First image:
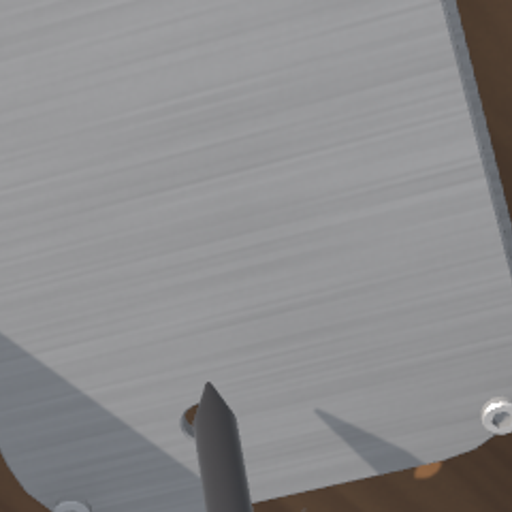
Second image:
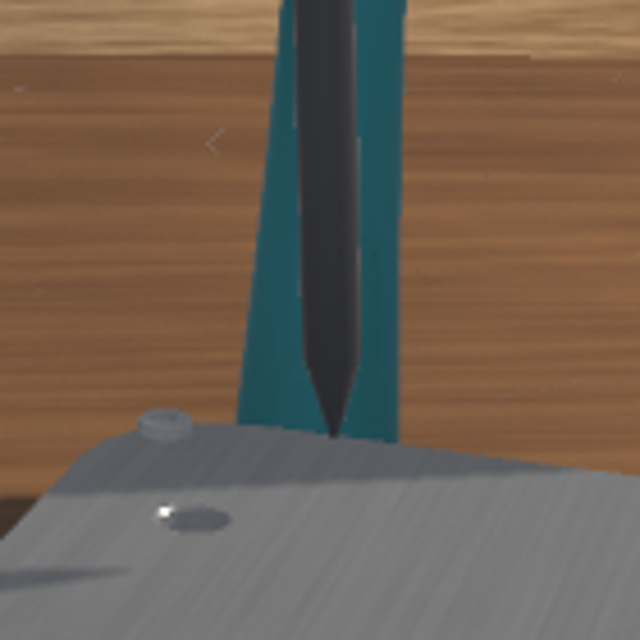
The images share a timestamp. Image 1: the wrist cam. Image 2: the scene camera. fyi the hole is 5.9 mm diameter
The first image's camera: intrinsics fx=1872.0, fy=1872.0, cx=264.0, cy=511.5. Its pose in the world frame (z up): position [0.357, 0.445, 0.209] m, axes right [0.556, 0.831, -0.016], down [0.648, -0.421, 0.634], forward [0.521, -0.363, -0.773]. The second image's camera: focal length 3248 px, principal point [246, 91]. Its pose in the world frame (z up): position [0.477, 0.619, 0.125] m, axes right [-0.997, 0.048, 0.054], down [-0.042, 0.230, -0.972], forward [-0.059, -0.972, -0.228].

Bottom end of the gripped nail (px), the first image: [208, 384]
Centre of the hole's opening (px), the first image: [207, 424]
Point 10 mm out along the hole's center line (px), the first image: [204, 475]
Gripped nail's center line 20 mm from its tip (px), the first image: [227, 498]
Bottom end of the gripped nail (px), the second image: [334, 436]
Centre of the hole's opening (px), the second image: [192, 518]
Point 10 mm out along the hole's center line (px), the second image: [198, 405]
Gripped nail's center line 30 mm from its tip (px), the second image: [325, 88]
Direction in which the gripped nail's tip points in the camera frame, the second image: [0.03, 0.94, 0.33]
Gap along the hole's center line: 11 mm
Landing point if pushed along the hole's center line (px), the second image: [326, 558]
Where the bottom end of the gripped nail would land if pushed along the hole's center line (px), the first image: [212, 331]

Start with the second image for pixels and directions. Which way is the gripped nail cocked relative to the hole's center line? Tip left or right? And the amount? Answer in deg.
Right, 4.7 degrees

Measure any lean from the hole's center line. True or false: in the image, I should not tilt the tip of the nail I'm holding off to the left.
False

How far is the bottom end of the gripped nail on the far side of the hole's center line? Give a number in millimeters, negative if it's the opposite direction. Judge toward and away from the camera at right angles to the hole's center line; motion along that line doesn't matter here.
-7

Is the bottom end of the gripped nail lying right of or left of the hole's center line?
Right

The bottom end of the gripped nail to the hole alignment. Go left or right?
Left

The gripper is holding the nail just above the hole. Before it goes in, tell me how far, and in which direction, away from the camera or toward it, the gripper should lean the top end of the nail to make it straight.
6.3 degrees, away from the camera

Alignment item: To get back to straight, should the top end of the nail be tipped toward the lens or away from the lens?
The top end should be tipped 6.3° away from the lens.
